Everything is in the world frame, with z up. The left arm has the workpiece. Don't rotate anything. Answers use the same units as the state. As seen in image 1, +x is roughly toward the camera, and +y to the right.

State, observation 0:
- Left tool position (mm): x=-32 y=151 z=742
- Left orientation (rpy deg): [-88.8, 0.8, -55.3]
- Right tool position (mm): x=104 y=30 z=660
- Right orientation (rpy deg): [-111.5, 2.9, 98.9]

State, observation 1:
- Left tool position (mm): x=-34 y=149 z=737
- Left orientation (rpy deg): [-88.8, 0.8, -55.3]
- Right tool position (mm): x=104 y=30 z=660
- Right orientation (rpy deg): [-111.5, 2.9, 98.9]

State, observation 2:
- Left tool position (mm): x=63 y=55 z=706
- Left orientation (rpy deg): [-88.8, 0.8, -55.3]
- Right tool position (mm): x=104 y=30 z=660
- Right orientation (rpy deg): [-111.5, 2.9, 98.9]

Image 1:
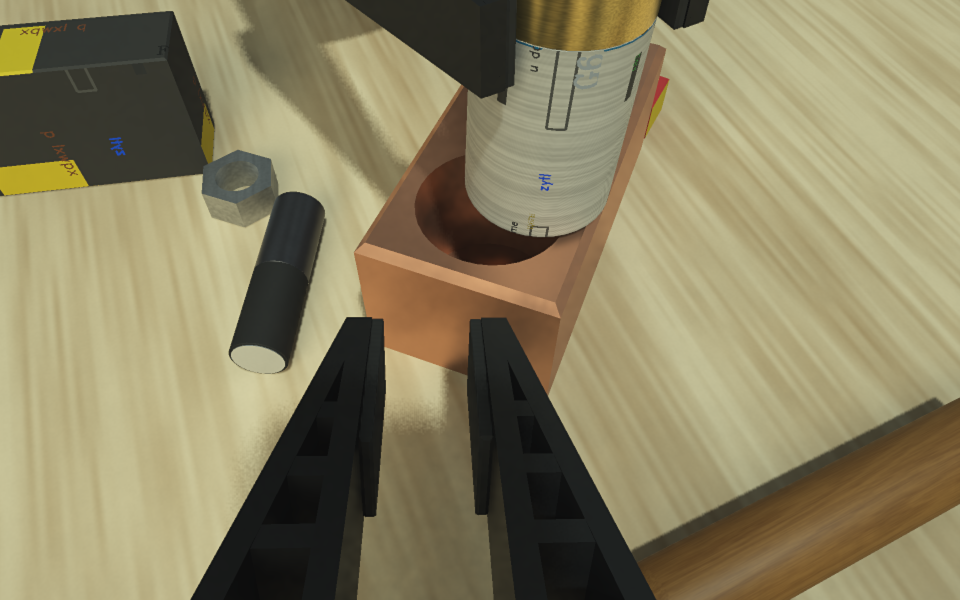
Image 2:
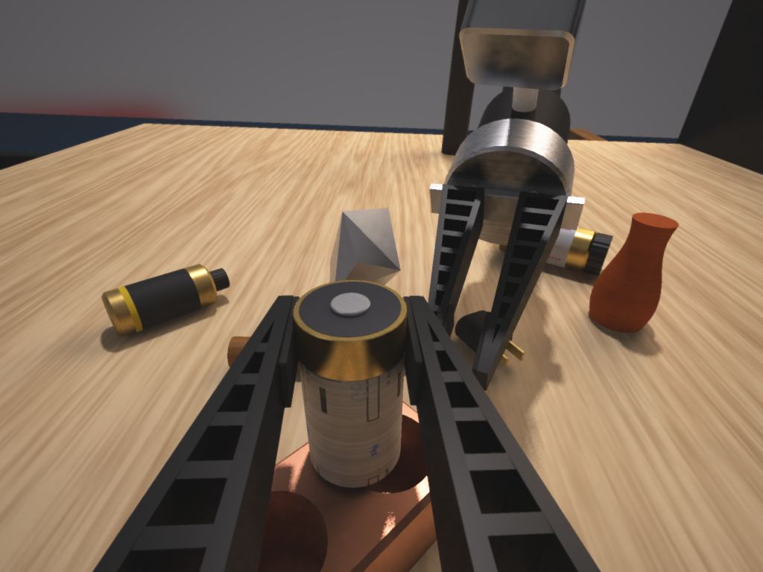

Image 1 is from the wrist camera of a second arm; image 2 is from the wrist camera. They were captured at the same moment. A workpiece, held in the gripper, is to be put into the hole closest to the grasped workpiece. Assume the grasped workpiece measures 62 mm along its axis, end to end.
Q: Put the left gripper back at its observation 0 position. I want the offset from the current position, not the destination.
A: x=-95 y=96 z=36
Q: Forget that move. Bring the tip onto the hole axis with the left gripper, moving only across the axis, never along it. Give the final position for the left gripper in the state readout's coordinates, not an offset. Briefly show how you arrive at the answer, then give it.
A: Now at x=63 y=55 z=706
Move by x=7 y=-10 z=0
x: 63 + 7 = 70
y: 55 - 10 = 45
z: 706 + 0 = 706
Answer: x=70 y=45 z=706
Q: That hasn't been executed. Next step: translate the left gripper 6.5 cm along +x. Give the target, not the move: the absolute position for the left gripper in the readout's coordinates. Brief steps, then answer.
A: Now at x=63 y=55 z=706
Move by x=65 y=0 z=0
x: 63 + 65 = 128
y: 55 + 0 = 55
z: 706 + 0 = 706
Answer: x=128 y=55 z=706
